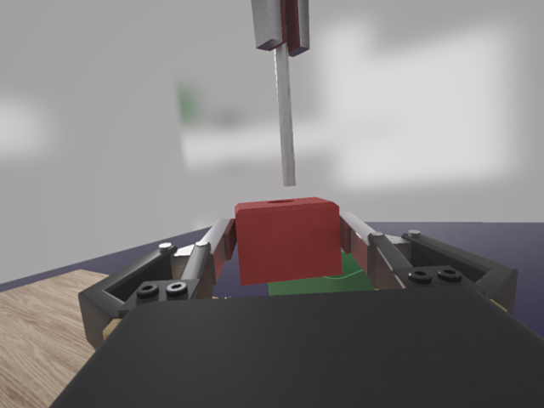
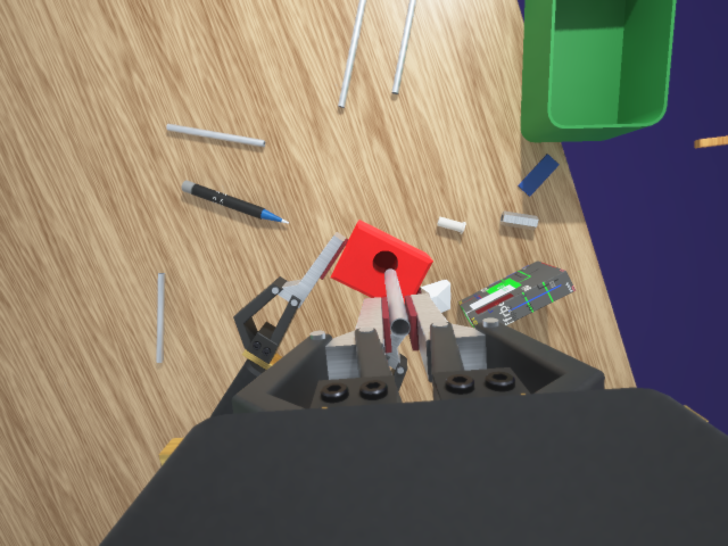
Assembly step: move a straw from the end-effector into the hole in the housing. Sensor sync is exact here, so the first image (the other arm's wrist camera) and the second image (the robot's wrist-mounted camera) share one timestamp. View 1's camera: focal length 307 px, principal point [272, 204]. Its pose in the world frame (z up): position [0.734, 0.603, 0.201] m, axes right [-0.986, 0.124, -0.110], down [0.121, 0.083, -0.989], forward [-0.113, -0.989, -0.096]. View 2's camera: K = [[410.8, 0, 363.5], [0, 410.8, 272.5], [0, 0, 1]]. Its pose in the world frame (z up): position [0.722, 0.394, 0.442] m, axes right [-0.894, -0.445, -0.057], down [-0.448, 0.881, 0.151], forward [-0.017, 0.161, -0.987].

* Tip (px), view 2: [390, 274]
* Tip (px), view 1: [289, 186]
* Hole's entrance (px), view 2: [385, 263]
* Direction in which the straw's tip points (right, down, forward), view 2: [0.03, -0.18, 0.98]
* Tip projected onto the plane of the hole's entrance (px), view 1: [290, 201]
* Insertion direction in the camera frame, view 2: [0.03, -0.18, 0.98]

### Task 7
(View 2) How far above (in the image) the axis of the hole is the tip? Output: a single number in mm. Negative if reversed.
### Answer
-5.7

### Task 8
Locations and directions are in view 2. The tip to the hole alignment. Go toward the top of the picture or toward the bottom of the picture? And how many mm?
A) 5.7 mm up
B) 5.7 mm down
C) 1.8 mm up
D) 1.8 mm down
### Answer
A

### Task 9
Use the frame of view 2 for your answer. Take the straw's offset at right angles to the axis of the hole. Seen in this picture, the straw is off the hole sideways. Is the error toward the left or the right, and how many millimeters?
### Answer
Toward the right, 2.9 mm

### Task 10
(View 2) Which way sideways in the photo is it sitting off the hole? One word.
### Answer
right
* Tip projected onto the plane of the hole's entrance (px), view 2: [389, 272]
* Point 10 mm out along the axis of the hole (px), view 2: [385, 266]
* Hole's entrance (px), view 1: [280, 201]

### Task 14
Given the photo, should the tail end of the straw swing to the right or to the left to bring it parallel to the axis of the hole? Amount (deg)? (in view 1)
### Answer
0 degrees
